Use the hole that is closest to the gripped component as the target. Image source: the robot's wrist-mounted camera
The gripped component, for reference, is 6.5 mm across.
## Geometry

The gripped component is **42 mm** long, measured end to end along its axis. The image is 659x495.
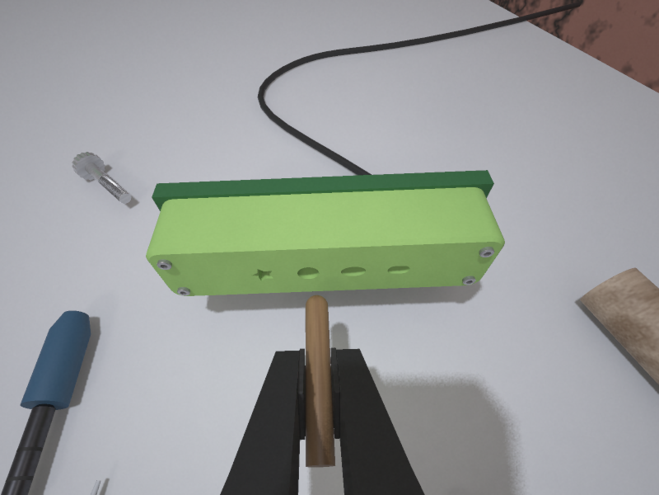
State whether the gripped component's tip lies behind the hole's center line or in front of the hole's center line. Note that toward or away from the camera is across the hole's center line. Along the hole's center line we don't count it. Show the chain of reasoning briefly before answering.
Leading end at (316,296), hole at (308,273)
Gap along the axis ≈ 10.1 mm
Pushed straight in, it lands at (315,267)
Its miss has a component of 5.6 px toward the viewer
Scale that way ≈ 1.75 px/mm
Offset = 5.6 / 1.75 = 3.2 mm
=> In front

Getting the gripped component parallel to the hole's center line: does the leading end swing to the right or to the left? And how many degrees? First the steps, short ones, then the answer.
Leading end at (316,296)
30 mm back along its center line: (319,407)
If it were straight, that would be at (319,407)
The difference has a component of 0.0 px to the left
At about 4.17 px/mm, that's 0.0 / 4.17 = 0.0 mm
Its back end leans asin(0.0 / 30) = 0° that way
=> 0 degrees
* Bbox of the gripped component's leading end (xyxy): [311, 294, 321, 299]
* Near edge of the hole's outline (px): (308,267)
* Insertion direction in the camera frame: [-0.03, -0.81, 0.58]
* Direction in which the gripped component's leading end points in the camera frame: [-0.03, -0.81, 0.58]
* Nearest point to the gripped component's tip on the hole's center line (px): (308,301)
